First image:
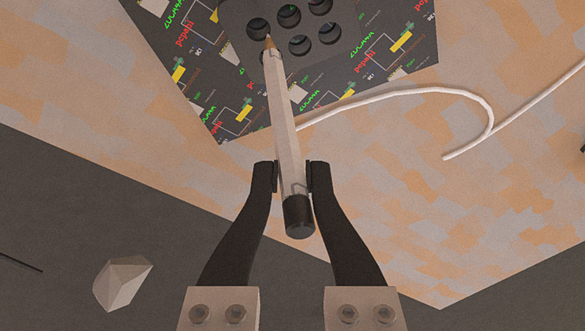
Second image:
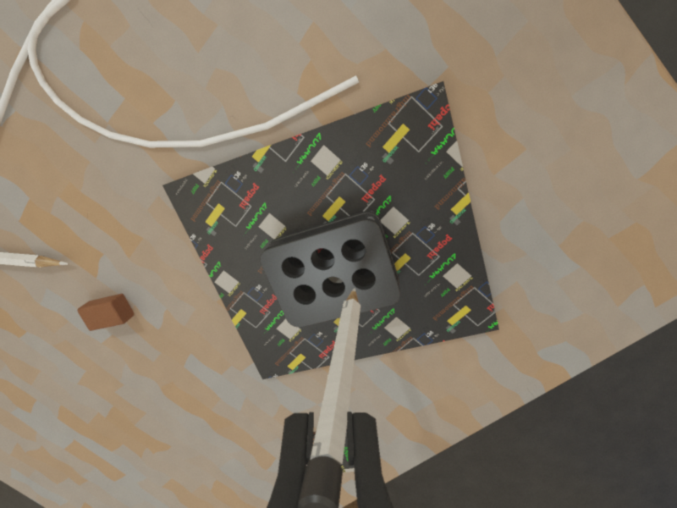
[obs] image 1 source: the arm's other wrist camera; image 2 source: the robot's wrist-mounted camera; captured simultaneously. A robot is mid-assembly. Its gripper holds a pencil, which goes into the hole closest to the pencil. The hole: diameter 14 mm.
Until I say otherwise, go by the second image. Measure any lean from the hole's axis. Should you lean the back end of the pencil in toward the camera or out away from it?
away

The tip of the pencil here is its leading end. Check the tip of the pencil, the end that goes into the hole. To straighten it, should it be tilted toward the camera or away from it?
Toward the camera

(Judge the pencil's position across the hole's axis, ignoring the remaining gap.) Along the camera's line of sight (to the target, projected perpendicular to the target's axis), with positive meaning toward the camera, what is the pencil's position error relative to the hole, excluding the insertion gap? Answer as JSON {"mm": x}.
{"mm": -2}

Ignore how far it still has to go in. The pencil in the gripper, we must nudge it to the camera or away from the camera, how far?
To the camera, 2 mm.
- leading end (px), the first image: (267, 34)
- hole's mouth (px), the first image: (258, 29)
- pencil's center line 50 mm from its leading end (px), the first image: (277, 89)
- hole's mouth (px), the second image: (363, 279)
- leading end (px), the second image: (354, 289)
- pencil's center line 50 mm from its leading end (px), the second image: (346, 337)
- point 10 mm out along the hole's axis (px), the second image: (362, 287)
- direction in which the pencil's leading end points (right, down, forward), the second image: [0.11, -0.32, 0.94]
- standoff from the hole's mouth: 10 mm
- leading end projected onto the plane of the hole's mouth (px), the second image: (355, 281)
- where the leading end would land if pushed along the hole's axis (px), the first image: (266, 26)

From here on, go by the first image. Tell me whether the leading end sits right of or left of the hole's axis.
right

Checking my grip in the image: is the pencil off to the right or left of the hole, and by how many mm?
Right, 5 mm

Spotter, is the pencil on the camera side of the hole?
Yes

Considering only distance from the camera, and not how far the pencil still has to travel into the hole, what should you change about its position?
Move it farther from the camera
